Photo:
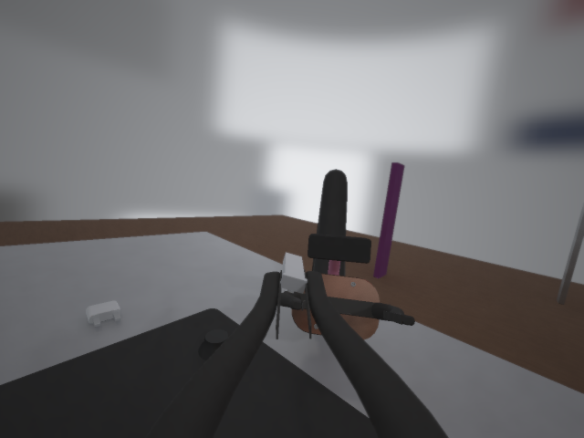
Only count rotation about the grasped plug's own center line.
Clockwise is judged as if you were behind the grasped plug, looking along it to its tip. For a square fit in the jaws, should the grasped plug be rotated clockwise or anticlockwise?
Anticlockwise
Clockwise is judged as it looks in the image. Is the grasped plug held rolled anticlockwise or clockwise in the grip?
Clockwise
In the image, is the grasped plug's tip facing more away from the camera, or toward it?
Away
